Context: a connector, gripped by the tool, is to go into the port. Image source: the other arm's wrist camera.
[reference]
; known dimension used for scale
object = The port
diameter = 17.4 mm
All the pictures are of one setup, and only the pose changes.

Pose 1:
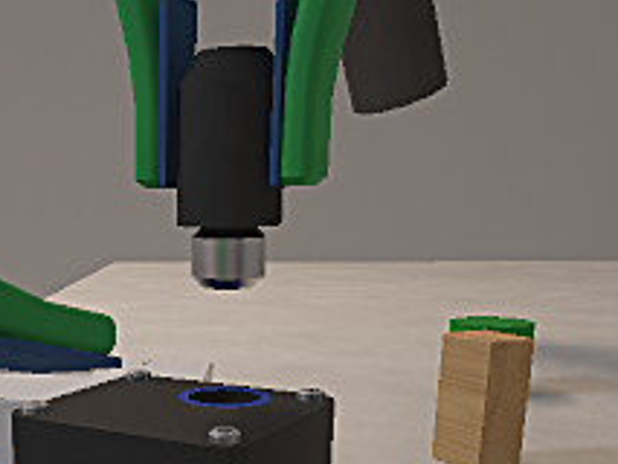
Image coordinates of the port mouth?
[224, 396]

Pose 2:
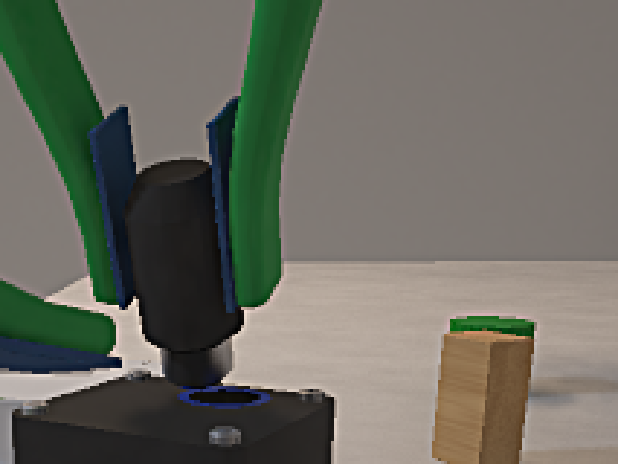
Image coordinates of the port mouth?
[224, 396]

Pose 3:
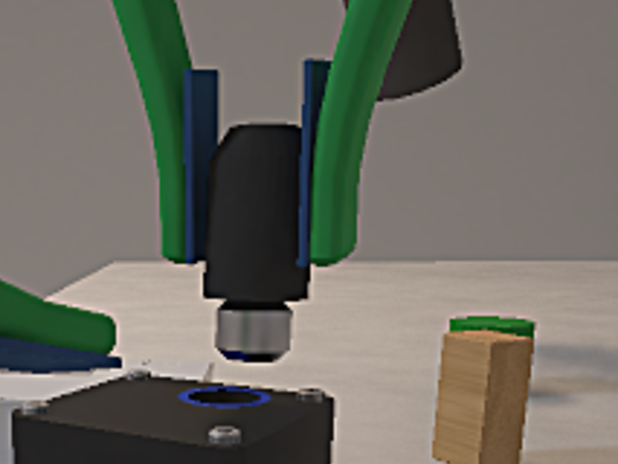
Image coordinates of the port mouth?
[224, 396]

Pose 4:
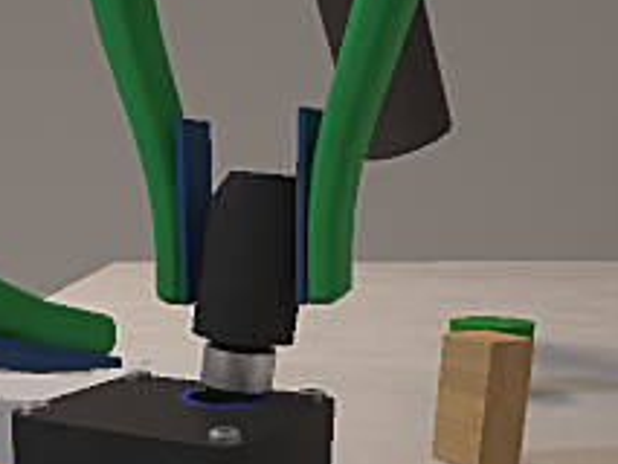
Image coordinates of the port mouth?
[224, 396]
